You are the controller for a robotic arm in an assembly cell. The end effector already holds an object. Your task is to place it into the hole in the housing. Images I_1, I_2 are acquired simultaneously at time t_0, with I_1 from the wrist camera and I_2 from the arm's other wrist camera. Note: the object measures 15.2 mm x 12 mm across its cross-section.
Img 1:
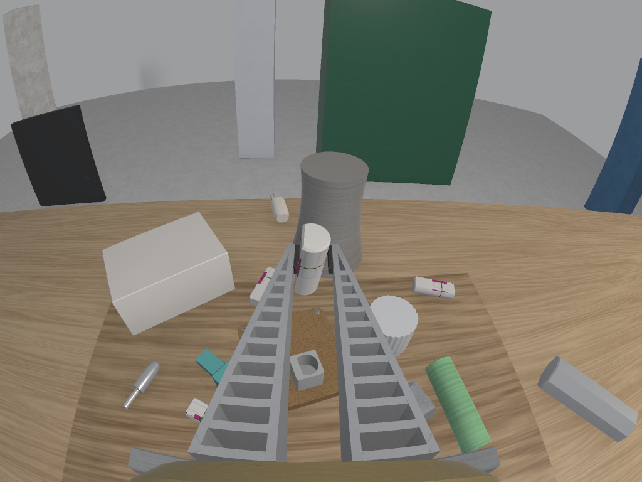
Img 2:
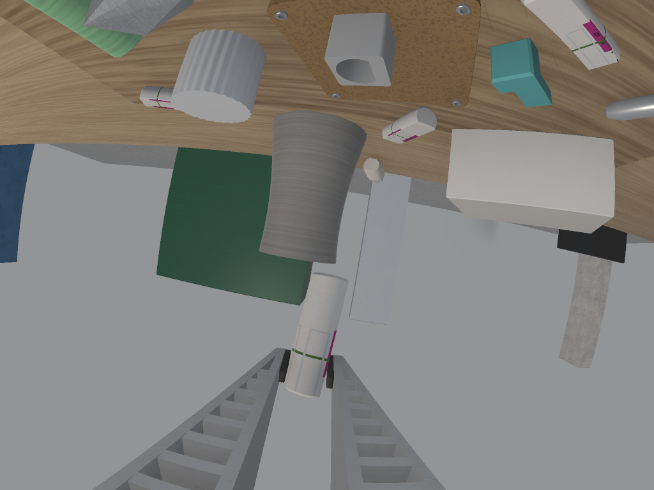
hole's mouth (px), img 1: (306, 364)
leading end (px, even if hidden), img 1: (303, 282)
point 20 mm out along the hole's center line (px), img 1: (307, 349)
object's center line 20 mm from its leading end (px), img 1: (307, 261)
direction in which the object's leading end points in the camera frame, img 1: [-0.14, 0.59, 0.79]
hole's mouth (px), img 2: (359, 71)
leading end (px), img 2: (334, 277)
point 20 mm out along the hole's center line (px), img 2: (350, 125)
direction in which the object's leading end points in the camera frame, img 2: [0.24, -0.95, 0.22]
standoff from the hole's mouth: 68 mm
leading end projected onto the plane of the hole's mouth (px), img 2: (364, 89)
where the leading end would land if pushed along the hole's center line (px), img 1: (301, 349)
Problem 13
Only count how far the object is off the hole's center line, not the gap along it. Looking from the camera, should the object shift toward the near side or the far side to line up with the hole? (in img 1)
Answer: Near side
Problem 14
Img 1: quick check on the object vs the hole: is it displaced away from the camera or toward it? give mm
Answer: away from the camera, 12 mm
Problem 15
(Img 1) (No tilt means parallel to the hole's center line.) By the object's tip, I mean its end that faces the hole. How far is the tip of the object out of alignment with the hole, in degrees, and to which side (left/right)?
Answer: 5 degrees, left
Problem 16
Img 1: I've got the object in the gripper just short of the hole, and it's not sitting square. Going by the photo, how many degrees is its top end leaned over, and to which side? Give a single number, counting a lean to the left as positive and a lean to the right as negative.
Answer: -5°
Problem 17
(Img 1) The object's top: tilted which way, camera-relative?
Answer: Toward the camera.
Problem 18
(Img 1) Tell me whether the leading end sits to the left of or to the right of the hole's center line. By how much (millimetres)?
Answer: 3 mm left
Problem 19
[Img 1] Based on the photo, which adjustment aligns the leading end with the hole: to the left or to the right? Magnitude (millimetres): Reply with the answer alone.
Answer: 3 mm right
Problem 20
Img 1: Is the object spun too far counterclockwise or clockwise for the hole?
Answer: Clockwise
